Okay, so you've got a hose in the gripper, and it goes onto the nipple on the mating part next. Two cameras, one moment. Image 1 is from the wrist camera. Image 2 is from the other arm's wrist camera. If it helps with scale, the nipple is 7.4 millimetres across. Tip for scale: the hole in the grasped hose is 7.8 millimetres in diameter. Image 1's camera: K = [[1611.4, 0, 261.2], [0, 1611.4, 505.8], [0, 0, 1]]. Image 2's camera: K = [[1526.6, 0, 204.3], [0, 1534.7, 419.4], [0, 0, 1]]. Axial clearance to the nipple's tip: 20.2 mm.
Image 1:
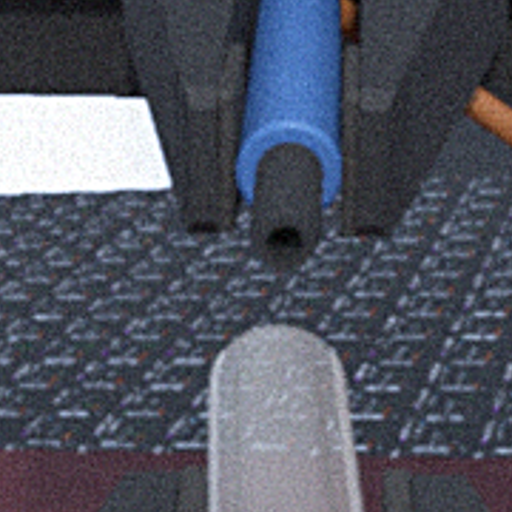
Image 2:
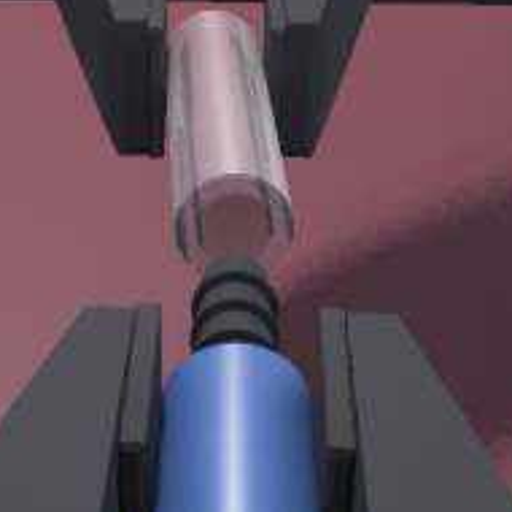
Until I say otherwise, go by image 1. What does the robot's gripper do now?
Tilt the hose's rear end 3° left, pivoting on its leading end. Shift the hose 4.9 mm toward the camera. Then slide it straight on.
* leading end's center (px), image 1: (277, 385)
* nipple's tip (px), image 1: (285, 243)
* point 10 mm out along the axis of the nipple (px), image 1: (282, 286)
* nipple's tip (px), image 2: (234, 284)
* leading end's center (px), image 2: (234, 229)
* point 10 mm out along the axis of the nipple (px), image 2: (234, 231)
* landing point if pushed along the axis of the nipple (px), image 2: (235, 334)
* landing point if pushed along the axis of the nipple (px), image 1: (283, 290)
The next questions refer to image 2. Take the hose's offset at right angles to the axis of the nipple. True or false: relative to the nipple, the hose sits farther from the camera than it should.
True
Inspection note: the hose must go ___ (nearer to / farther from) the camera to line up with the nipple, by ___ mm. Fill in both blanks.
Nearer to, 4.9 mm
